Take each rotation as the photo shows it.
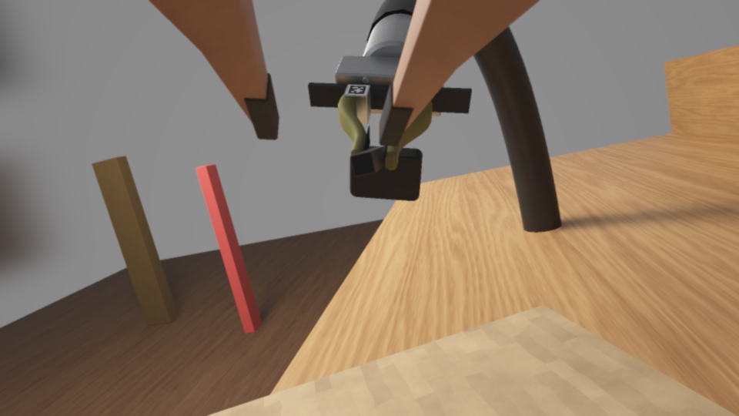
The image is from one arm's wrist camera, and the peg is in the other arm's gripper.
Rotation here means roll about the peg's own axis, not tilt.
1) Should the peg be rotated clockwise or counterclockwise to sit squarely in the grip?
Clockwise
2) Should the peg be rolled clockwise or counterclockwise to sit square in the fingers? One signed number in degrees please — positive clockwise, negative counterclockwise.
16
